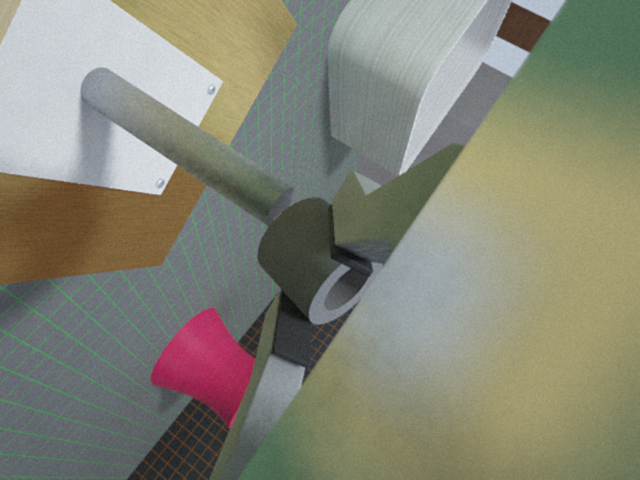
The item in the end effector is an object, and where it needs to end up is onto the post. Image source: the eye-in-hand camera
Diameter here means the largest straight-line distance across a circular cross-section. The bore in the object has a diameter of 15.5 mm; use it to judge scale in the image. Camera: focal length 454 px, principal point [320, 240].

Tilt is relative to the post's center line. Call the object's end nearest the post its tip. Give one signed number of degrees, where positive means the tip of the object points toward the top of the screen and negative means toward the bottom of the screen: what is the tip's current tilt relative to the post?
9
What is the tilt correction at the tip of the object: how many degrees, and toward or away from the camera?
18° toward the camera
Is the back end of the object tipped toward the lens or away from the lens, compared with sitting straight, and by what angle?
Toward the lens, 18°
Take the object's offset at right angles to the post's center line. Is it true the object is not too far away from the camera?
No
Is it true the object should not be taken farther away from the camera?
Yes
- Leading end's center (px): [295, 235]
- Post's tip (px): [280, 207]
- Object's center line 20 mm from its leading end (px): [343, 282]
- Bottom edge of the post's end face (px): [267, 226]
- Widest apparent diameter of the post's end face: 46 px
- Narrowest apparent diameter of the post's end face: 14 px
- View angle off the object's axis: 59 degrees
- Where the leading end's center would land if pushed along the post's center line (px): [273, 220]
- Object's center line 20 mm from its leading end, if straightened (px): [356, 276]
